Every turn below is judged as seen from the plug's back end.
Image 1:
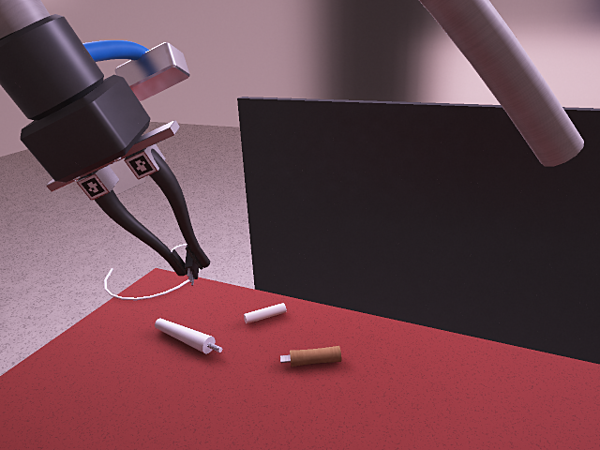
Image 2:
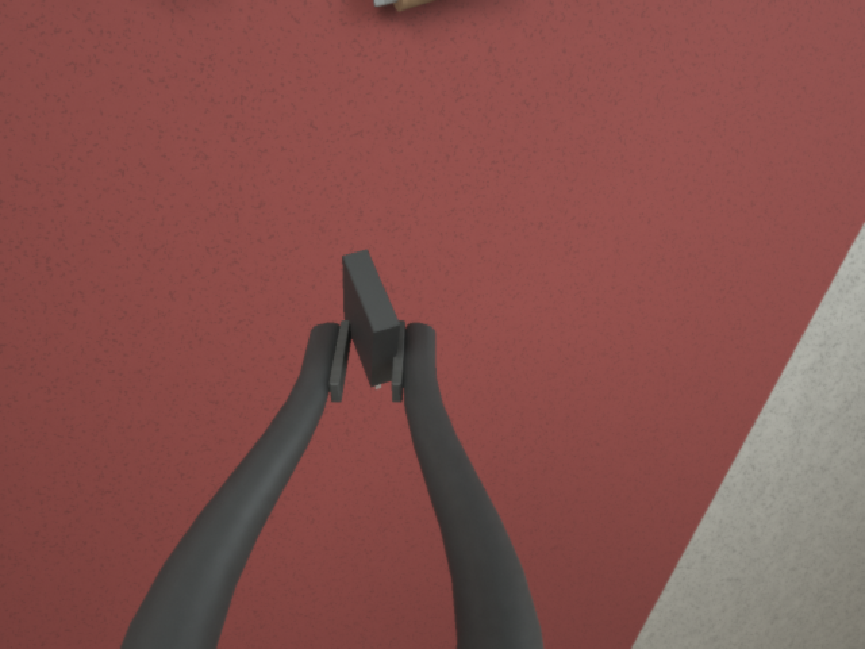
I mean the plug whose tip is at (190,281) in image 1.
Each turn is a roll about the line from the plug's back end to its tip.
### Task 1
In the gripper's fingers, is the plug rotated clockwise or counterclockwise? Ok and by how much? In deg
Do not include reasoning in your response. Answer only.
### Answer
22° counterclockwise

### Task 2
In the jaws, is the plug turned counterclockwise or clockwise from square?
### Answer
counterclockwise

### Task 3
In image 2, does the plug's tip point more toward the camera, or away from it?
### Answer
away
